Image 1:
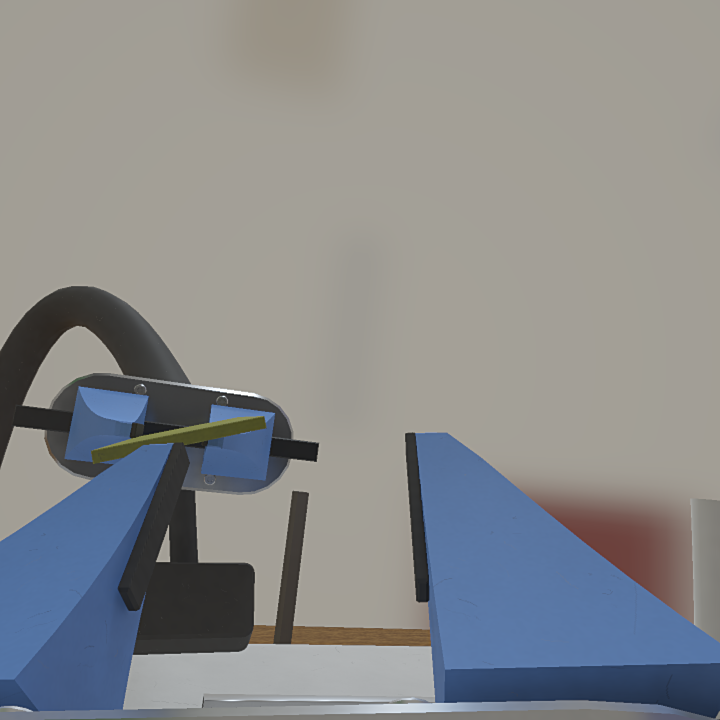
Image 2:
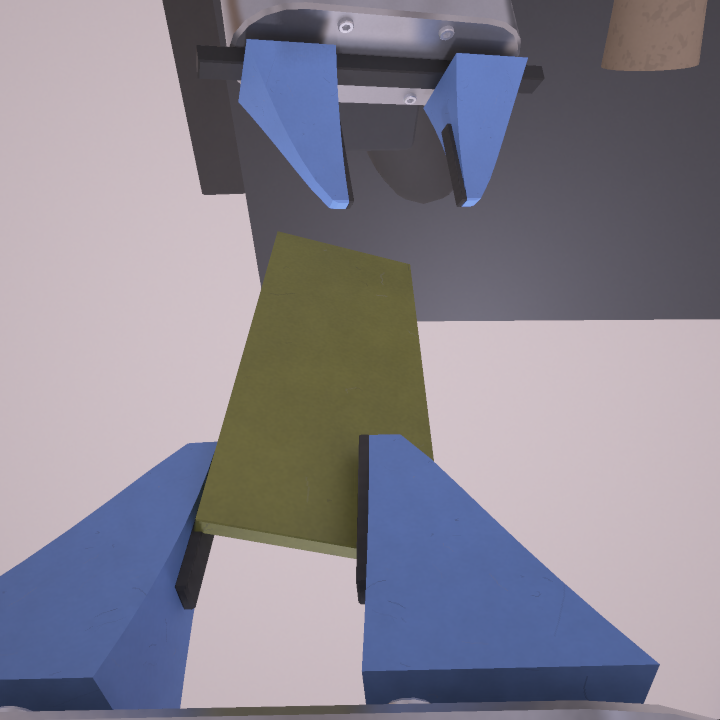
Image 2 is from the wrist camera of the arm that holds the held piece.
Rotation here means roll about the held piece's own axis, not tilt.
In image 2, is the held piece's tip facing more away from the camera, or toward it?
Away

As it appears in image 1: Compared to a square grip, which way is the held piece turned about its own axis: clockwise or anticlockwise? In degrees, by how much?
Anticlockwise, 19.0°

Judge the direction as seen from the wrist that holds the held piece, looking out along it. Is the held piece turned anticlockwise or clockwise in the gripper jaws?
Clockwise

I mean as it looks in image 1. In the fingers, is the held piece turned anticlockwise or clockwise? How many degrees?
Anticlockwise, 19.0°
